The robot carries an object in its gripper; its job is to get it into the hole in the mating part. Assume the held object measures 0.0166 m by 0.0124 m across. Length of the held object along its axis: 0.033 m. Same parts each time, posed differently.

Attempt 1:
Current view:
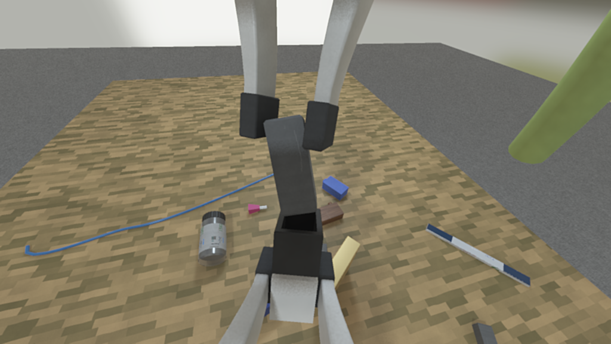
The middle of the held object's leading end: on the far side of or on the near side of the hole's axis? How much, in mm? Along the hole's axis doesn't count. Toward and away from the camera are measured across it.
0.0 mm

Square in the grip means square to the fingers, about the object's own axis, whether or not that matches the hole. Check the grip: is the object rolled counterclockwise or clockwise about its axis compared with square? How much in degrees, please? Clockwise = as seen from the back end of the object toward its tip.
17° counterclockwise

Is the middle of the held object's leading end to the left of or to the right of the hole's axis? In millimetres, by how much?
0.1 mm left

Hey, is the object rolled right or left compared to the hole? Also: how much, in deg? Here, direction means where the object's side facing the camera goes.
1° left
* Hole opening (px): [300, 218]

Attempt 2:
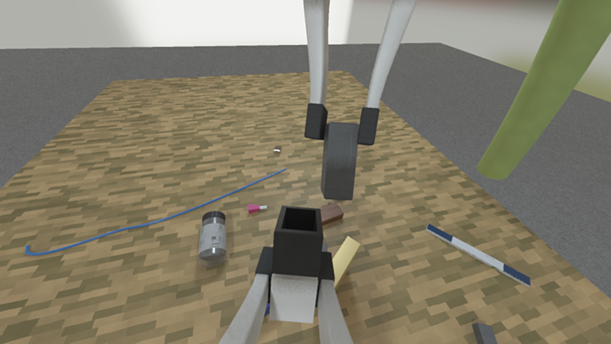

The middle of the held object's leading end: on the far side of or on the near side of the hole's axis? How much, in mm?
19.8 mm to the far side

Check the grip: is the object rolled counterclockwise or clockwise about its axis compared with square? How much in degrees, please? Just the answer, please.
15° counterclockwise

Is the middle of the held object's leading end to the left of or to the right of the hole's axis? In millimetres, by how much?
13.6 mm right

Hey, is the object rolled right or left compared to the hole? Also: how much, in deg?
2° right
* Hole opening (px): [300, 218]

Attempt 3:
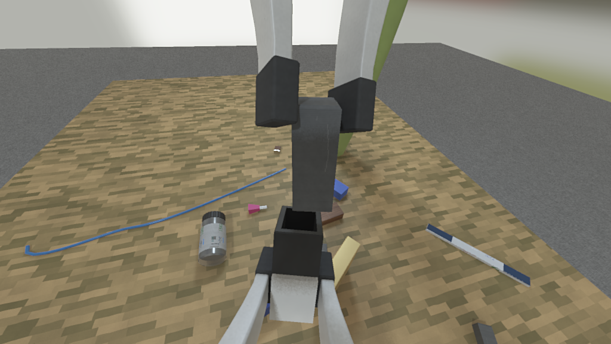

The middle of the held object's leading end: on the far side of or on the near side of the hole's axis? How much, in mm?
4.6 mm to the near side

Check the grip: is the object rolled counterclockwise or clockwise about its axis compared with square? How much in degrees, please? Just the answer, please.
27° clockwise

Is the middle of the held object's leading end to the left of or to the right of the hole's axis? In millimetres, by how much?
3.7 mm right

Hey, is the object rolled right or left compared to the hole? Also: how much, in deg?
0°
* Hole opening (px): [300, 218]

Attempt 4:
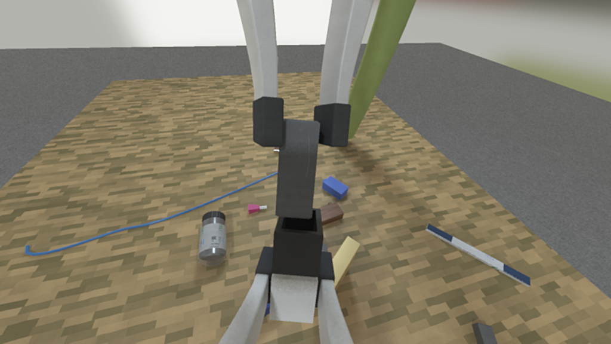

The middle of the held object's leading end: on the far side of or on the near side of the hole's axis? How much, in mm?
0.7 mm to the near side

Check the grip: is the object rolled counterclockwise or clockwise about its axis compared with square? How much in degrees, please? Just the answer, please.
23° clockwise

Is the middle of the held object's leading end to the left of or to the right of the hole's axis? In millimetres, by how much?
2.4 mm left

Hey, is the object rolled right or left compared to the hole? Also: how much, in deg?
1° right
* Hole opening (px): [300, 218]

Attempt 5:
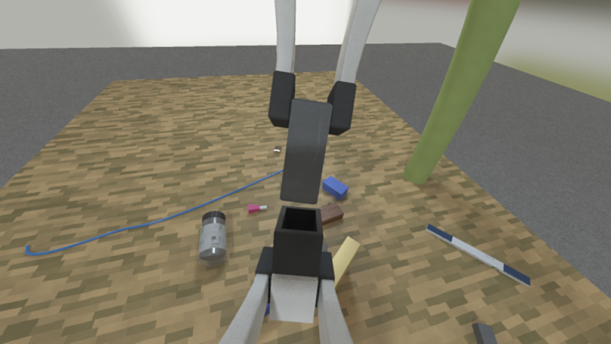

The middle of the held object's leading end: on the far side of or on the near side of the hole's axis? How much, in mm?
1.5 mm to the near side

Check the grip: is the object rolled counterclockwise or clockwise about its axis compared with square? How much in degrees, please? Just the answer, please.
0°

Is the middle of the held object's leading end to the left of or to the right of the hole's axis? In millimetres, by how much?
1.5 mm left

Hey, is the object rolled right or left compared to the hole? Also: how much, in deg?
3° right
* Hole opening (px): [300, 218]
